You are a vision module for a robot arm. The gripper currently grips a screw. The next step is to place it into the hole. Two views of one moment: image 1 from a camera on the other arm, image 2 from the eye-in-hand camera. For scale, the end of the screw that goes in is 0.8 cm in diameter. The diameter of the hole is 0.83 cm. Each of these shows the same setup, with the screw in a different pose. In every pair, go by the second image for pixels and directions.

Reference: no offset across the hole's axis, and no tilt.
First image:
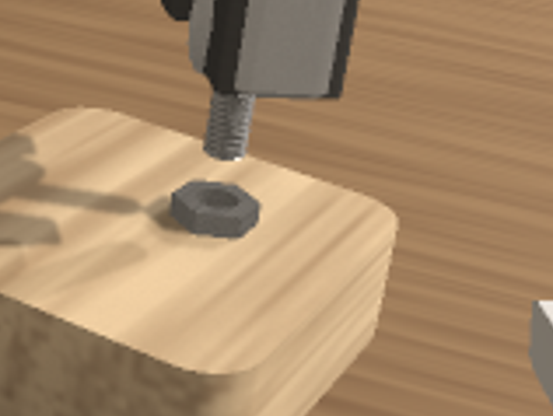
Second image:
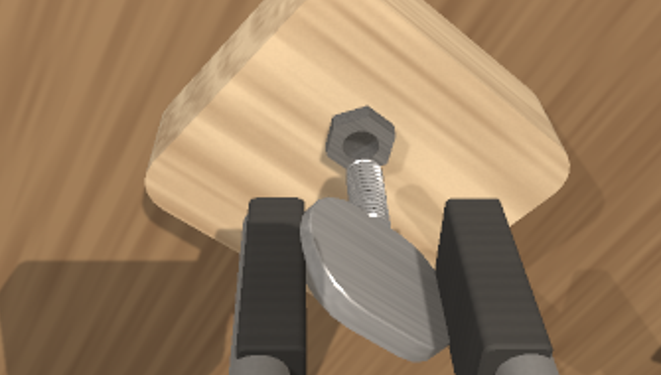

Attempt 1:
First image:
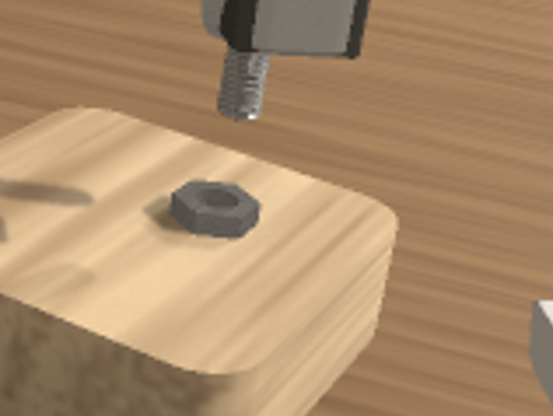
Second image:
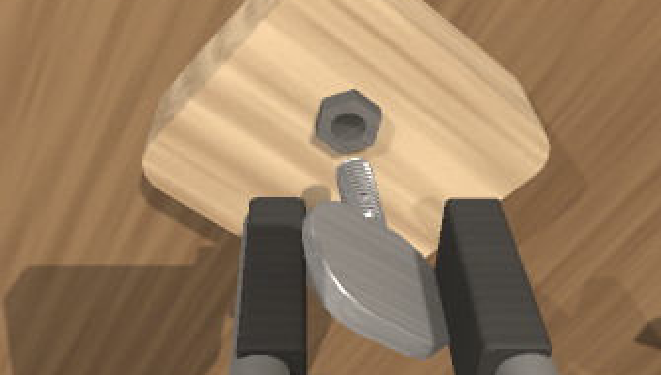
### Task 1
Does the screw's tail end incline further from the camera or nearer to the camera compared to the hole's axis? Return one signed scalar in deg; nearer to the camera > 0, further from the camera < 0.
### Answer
-2

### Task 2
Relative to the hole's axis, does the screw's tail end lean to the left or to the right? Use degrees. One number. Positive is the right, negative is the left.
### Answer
5

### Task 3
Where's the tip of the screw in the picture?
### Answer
(353, 170)

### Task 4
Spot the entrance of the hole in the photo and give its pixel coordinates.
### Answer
(348, 127)

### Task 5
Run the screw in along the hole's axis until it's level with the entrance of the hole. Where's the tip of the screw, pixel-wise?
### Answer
(348, 122)

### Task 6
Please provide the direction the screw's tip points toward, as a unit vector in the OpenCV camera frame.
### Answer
[-0.10, -0.56, 0.82]

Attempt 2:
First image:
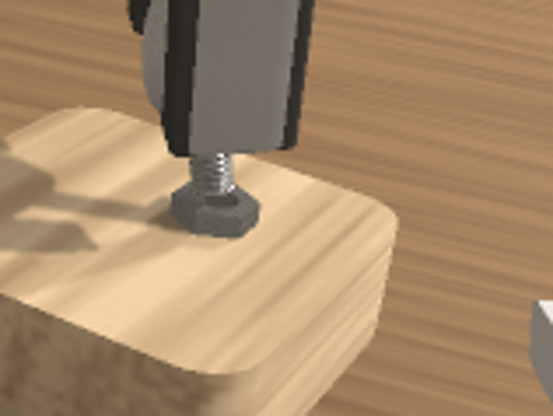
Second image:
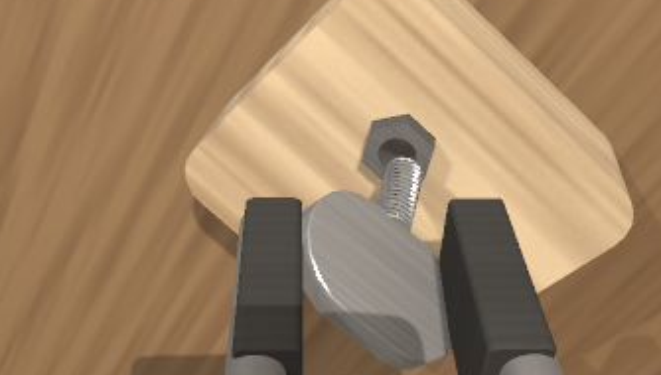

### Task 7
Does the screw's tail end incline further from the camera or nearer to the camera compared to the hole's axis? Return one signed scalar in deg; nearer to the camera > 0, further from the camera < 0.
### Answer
-11

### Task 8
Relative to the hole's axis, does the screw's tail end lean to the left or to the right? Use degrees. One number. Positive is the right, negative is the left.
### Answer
-3

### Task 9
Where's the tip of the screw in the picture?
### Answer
(405, 170)

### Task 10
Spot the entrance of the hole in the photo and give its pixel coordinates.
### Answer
(397, 155)

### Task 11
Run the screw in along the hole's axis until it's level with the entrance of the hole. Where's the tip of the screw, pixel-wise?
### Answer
(406, 163)

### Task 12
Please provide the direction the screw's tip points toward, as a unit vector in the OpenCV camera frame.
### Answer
[0.27, -0.57, 0.78]

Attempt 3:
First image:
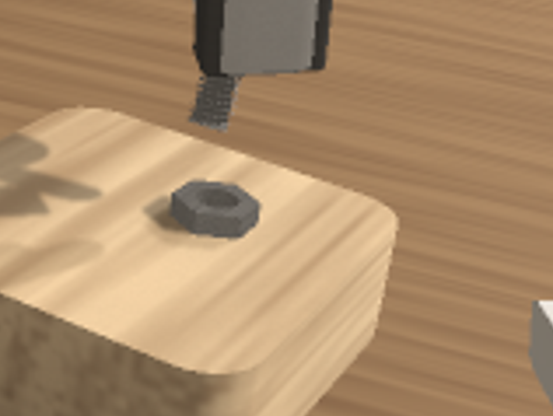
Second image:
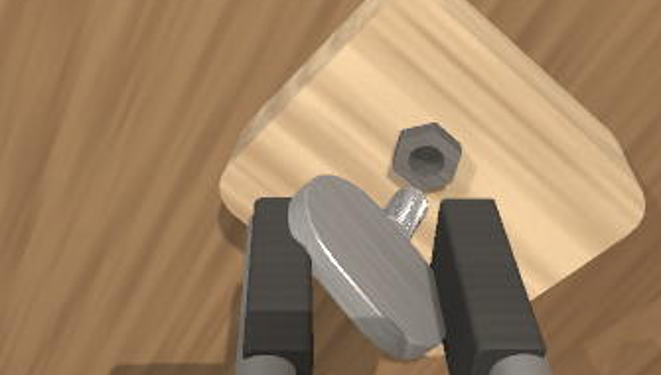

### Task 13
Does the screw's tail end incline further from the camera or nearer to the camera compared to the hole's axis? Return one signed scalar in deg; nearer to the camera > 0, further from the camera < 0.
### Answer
12

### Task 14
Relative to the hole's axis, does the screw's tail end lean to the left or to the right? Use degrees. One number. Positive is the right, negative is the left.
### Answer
-13

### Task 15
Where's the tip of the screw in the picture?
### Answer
(410, 203)

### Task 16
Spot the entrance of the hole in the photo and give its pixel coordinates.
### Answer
(426, 161)

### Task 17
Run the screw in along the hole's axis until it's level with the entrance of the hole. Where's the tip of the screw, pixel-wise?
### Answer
(411, 171)

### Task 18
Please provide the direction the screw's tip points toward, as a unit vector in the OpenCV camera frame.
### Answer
[0.38, -0.21, 0.90]

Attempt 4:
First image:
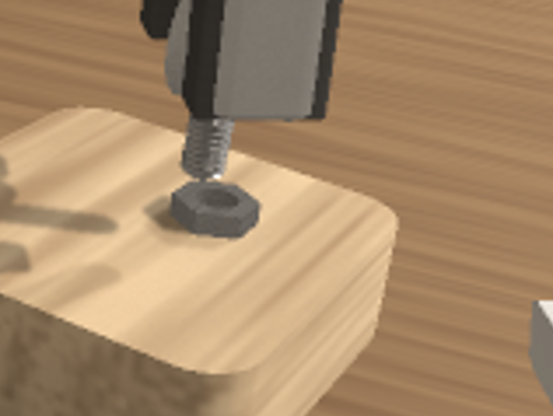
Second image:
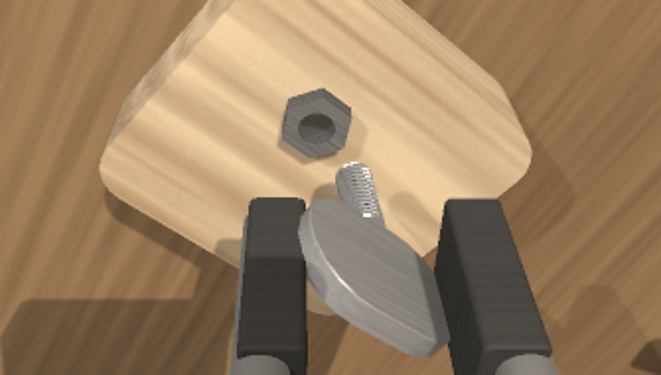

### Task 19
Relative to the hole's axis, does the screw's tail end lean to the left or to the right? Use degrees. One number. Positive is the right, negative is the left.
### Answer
5

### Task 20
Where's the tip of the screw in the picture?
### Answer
(353, 175)

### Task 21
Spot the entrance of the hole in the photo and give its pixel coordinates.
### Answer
(316, 129)

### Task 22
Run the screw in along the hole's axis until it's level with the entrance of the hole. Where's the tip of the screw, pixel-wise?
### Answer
(350, 150)

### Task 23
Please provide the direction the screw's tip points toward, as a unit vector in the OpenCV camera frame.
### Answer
[-0.09, -0.50, 0.86]
